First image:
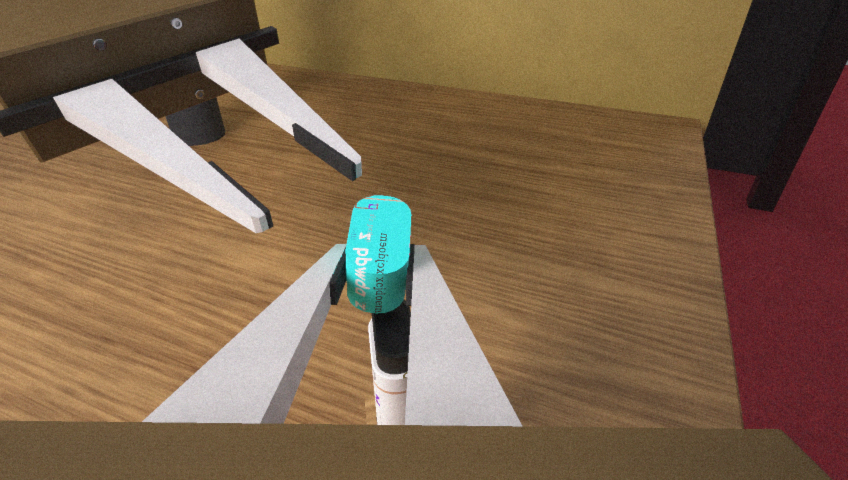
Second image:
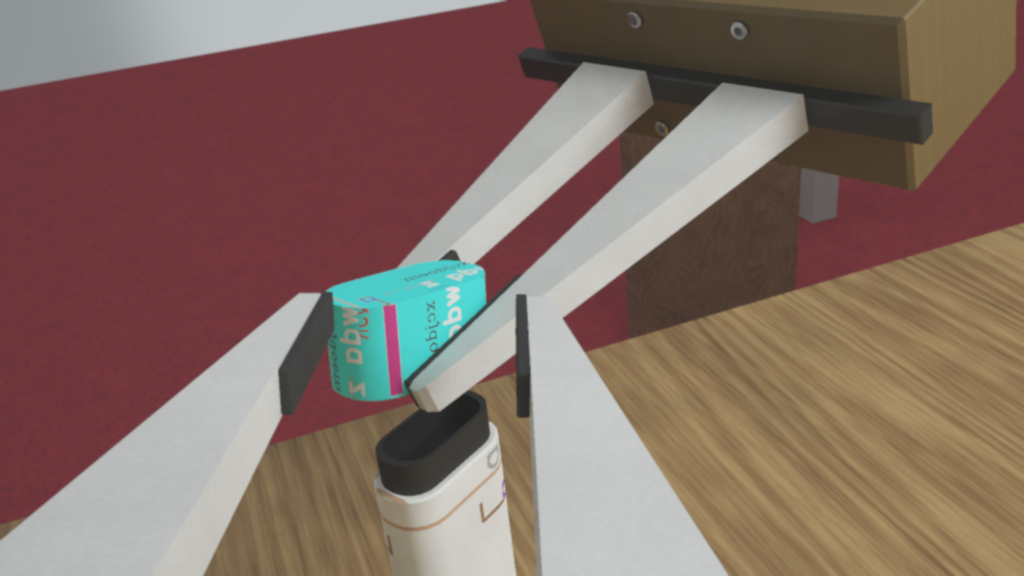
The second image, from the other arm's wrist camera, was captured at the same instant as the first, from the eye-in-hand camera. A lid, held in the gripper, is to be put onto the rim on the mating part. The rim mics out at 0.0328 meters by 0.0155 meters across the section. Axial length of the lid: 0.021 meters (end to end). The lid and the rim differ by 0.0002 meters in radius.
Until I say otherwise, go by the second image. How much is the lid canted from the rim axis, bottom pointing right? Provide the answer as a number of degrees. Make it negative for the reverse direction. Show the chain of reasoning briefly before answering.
Bottom at (412, 370)
20 mm back along its center line: (406, 286)
If it were straight, that would be at (399, 292)
The difference has a component of 8.1 px right
At about 4.6 px/mm, that's 8.1 / 4.6 = 1.8 mm
Its upper end leans asin(1.8 / 20) = 5° that way, so its bottom points left
Final answer: -5

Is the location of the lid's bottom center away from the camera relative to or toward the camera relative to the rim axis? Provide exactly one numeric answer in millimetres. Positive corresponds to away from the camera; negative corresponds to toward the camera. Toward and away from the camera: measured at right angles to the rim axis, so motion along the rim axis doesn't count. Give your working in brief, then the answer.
The second image: bottom at (412, 370), rim at (432, 425)
The first image: bottom at (378, 271), rim at (393, 325)
Let g be the gap along the axis, d the offset away from the second image's camera, and s the offset to the right in the second image
s ≈ -2.3 mm
In the second image it looks 13.1 mm out along the axis: 0.81 g + 0.58 d = 13.1
In the first image it looks 19.8 mm out along the axis: 0.71 g - 0.45 d - 0.55 s = 19.8
Solving: g = 21.4 mm, d = -7.4 mm
Final answer: -7.4

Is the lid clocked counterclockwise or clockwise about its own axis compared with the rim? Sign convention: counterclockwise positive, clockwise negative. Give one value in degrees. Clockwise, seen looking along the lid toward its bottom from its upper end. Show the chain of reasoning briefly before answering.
Across its bottom, its midline runs from (341, 395) to (476, 347)
Matched to the rim, that would run from (351, 399) to (466, 344)
So it's rolled about 10° clockwise
Final answer: -10

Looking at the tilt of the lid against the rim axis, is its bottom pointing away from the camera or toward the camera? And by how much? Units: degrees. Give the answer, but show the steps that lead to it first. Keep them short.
If it were straight, the lid would be seen about 58° from end-on
It's seen about 68° from end-on
Its upper end leans 68 - 58 = 10° away from the camera, so its bottom points toward the camera
Final answer: Toward, 10 degrees
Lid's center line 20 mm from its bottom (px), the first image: (379, 233)
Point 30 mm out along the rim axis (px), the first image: (389, 263)
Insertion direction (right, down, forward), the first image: [0.00, 0.82, 0.58]
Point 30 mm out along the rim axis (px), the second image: (414, 319)
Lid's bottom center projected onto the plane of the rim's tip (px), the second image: (425, 445)
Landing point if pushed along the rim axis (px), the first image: (381, 313)
